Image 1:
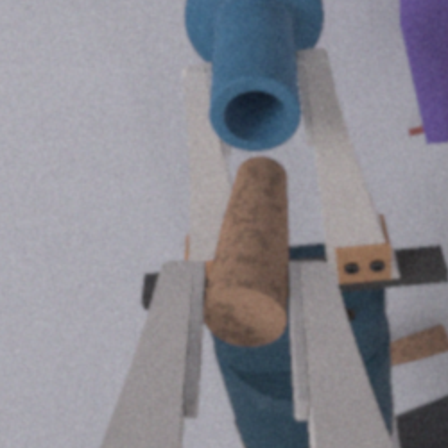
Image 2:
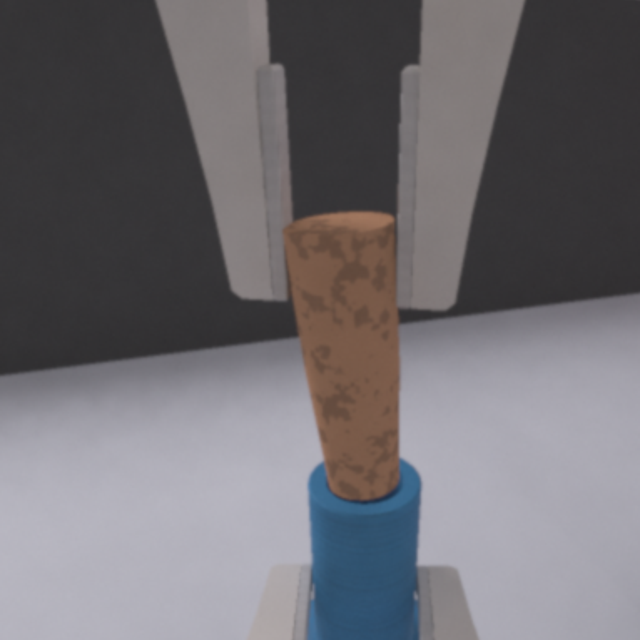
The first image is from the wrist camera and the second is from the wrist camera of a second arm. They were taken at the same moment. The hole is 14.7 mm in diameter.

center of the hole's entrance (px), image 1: [255, 116]
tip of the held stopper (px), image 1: [261, 176]
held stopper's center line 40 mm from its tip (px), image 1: [244, 311]
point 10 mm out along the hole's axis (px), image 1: [255, 143]
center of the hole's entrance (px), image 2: [364, 479]
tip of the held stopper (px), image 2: [363, 479]
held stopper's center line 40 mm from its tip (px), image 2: [339, 234]
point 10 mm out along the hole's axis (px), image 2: [364, 434]
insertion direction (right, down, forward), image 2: [0.00, 0.85, 0.52]
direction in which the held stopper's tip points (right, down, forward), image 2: [0.08, 0.88, 0.47]
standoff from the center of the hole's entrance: 8 mm
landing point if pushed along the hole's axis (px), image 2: [363, 518]
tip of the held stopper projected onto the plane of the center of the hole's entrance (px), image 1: [261, 154]

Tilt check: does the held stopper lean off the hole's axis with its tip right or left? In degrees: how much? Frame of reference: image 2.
right, 5°

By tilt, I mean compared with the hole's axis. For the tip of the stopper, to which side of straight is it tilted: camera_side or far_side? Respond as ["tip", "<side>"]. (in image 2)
["tip", "camera_side"]

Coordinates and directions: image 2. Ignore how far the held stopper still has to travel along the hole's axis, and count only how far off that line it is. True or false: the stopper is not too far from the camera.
True

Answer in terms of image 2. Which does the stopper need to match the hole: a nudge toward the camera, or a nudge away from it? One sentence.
It needs a nudge away from the camera.

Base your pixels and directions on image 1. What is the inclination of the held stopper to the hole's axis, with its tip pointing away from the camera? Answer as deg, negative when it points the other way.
+3

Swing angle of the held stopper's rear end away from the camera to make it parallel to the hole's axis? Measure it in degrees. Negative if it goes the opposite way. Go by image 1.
+3
